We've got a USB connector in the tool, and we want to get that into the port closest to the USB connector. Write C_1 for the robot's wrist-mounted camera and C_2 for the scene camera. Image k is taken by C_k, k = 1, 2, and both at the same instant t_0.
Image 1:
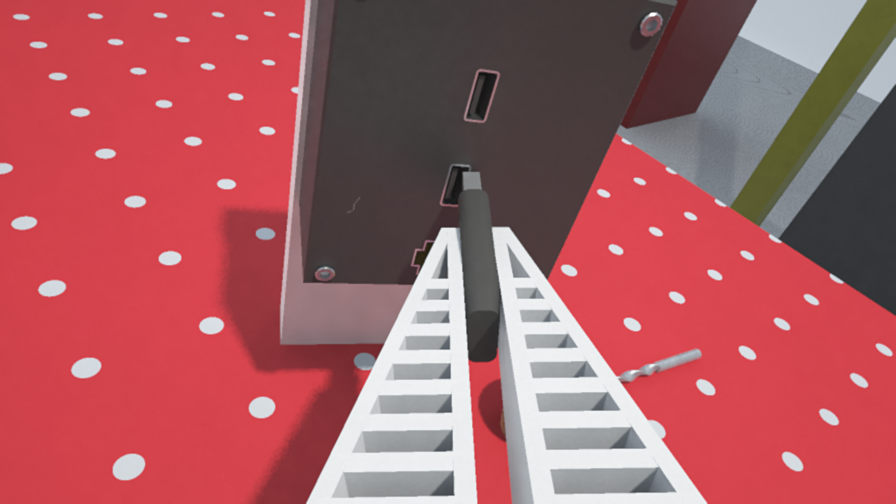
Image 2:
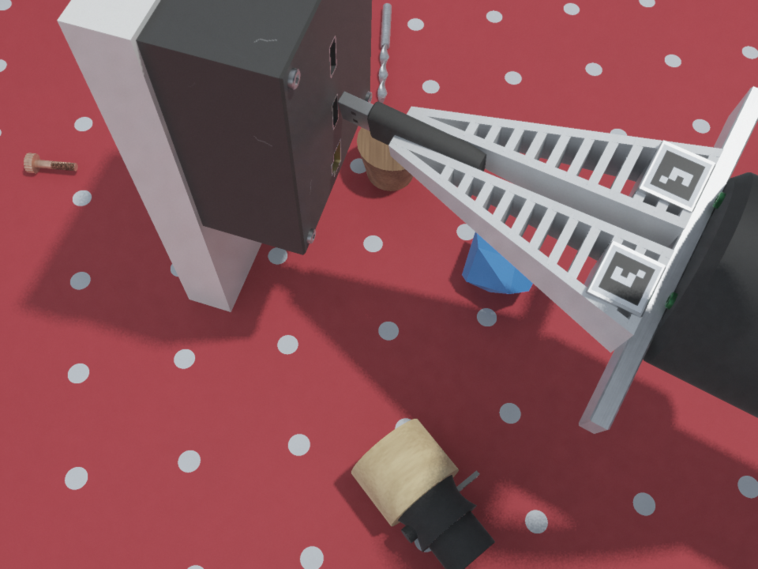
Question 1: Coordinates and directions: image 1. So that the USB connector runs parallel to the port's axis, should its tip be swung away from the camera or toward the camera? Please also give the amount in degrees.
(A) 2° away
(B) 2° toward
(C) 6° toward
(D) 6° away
C

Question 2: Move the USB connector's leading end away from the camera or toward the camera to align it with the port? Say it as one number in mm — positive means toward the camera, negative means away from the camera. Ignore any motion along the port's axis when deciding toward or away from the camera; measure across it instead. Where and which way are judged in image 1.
2.4

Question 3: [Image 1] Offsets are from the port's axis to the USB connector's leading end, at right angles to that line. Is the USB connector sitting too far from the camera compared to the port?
Yes

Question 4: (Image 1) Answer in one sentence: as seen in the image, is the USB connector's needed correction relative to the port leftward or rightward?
Its needed correction is leftward.

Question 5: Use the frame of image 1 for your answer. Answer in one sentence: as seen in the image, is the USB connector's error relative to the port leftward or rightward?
Its error is rightward.

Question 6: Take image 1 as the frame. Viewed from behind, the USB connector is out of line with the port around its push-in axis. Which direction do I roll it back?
Clockwise

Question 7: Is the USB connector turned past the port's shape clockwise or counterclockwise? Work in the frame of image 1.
counterclockwise

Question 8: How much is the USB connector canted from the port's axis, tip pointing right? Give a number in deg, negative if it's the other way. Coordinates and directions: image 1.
10

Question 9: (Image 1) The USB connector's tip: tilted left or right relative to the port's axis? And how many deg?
Right, 10°

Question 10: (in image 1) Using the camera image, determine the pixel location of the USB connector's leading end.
[470, 190]

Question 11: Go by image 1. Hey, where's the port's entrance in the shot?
[455, 185]

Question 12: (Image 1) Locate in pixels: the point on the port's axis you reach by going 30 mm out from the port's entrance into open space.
[484, 261]

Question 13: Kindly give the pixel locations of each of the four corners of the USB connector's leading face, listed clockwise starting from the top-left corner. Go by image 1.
[462, 171], [479, 171], [478, 209], [461, 209]

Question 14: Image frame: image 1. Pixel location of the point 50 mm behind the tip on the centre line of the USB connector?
[481, 329]

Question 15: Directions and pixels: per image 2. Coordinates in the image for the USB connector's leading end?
[343, 104]

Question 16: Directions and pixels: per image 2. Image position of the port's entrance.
[335, 112]

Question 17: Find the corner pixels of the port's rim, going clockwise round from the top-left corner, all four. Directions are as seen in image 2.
[337, 94], [338, 118], [333, 129], [332, 105]

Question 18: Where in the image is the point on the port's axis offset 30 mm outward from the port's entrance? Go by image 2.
[420, 135]

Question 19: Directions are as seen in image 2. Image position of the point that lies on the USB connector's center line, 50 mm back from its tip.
[475, 166]

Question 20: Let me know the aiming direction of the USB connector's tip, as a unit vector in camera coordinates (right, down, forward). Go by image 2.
[-0.87, -0.45, 0.20]

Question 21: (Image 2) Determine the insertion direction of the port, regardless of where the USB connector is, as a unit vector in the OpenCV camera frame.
[-0.95, -0.28, 0.11]

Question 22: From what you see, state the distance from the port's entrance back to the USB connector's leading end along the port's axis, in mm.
1.4 mm

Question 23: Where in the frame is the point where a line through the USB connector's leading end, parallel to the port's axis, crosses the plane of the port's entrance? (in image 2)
[339, 103]

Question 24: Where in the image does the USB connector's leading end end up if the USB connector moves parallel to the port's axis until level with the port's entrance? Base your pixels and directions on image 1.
[469, 187]

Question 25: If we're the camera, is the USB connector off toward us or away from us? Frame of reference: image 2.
away from us

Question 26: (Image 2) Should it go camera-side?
Yes.

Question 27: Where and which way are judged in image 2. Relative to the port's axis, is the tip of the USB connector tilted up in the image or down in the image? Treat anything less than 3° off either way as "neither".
Up

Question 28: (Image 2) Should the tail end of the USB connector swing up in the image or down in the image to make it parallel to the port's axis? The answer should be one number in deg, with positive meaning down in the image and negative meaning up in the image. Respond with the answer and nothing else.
-9
